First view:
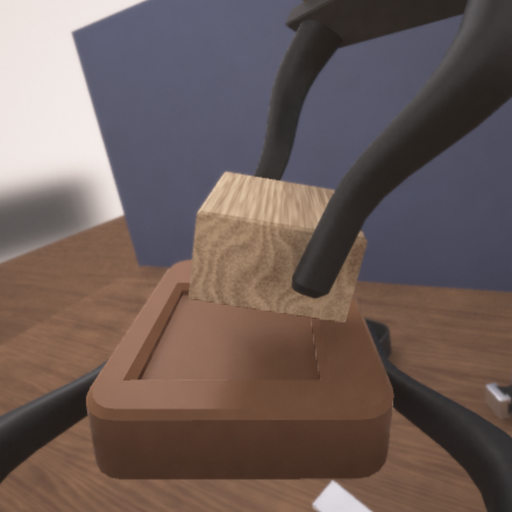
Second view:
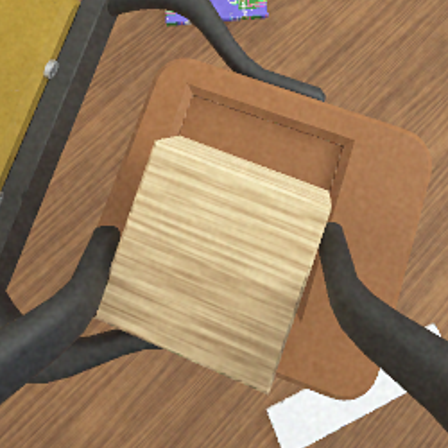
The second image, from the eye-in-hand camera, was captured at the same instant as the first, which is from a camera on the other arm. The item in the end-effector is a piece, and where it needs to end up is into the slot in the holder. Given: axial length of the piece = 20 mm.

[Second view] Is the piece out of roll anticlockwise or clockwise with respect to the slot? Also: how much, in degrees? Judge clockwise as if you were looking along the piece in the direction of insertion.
1 degree clockwise
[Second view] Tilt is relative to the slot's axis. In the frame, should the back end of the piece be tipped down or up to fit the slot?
up
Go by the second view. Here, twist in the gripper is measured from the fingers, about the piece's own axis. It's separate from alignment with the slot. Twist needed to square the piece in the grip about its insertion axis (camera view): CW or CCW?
CCW
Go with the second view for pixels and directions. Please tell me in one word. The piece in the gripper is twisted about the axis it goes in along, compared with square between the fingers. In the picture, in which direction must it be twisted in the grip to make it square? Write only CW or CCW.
CCW
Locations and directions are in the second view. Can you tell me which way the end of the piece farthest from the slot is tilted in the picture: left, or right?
Left
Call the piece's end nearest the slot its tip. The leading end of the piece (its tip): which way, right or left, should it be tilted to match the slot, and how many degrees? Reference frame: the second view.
Left, 6°
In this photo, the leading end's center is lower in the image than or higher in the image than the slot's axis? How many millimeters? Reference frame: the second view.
8.2 mm lower
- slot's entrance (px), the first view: (237, 320)
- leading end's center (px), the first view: (270, 273)
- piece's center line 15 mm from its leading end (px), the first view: (280, 219)
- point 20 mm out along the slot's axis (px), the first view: (235, 251)
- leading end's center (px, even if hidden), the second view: (226, 238)
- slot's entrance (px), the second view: (241, 197)
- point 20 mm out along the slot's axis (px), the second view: (239, 199)
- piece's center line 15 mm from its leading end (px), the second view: (214, 256)
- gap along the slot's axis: 13.9 mm
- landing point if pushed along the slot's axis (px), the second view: (229, 232)
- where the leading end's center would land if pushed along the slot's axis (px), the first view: (270, 320)
